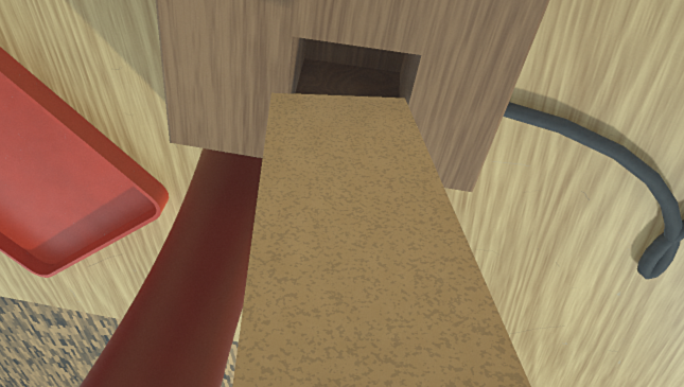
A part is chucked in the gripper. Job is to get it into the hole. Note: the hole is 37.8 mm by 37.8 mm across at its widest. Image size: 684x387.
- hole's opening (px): [347, 96]
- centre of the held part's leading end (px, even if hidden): [333, 152]
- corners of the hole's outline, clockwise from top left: [292, 36], [421, 55], [396, 150], [284, 132]
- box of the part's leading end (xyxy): [273, 95, 399, 205]
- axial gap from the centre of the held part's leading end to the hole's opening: 28 mm
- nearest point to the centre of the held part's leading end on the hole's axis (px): [338, 158]
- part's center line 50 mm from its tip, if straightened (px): [307, 312]
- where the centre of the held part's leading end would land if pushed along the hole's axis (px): [343, 91]
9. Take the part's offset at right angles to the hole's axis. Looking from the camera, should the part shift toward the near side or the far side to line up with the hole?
Far side
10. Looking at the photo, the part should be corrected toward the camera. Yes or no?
No
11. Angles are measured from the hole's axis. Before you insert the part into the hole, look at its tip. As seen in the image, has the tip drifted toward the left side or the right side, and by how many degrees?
The left side, 7 degrees
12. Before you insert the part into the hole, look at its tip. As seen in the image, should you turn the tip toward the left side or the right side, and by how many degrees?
The right side, 7 degrees
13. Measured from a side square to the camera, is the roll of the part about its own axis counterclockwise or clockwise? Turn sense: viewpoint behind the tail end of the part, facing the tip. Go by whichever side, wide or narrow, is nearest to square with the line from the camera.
clockwise
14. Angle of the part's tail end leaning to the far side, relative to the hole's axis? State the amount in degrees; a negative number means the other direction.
-17
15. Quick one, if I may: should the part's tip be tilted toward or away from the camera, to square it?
Toward
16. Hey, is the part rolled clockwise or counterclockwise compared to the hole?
counterclockwise
